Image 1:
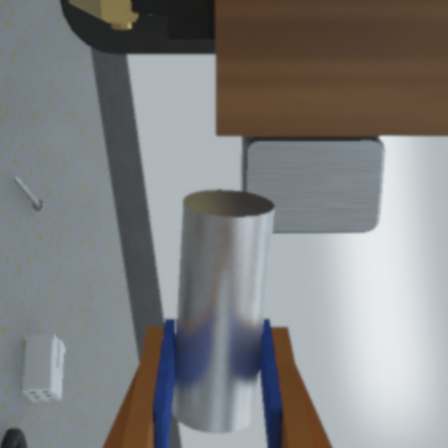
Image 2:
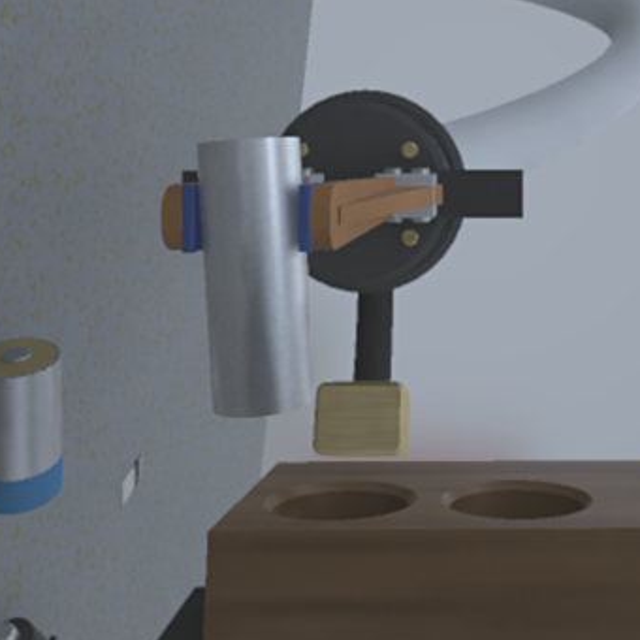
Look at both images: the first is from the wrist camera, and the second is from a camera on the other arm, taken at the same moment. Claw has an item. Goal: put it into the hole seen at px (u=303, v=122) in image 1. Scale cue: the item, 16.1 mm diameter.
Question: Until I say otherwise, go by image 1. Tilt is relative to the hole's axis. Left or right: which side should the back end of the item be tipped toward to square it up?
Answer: Right

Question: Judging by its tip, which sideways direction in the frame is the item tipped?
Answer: Right

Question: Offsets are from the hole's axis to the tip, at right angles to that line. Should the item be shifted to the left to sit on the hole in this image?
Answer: No

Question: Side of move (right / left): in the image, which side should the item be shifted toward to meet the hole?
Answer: Right

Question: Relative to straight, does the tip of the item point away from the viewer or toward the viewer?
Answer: toward

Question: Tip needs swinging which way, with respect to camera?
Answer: Away from the camera.

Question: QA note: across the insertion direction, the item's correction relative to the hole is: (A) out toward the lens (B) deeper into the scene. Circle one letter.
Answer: B
